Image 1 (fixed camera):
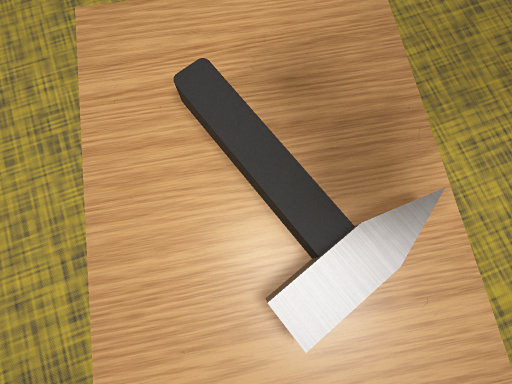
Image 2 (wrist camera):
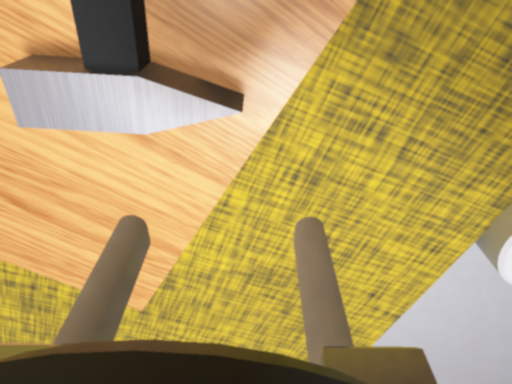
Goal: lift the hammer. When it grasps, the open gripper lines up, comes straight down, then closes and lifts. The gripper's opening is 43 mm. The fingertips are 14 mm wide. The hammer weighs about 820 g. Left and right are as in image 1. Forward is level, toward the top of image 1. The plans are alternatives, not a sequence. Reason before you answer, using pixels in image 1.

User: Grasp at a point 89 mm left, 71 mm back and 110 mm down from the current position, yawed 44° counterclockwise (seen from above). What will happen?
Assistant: Open fingertips: (292, 357) and (295, 277)
Their height above the table: 20 mm
Way in: a finger hits the hammer at (308, 270).
Answer: A finger hits the hammer on the way in.

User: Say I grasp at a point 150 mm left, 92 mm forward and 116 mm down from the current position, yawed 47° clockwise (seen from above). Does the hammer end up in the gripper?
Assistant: Open fingertips: (170, 67) and (230, 73)
Their height above the table: 13 mm
Way in: clear.
The fingers overlap it by 10 mm from their tips.
They meet a corner or a slope.
That's too steep for friction to hold.
Answer: No
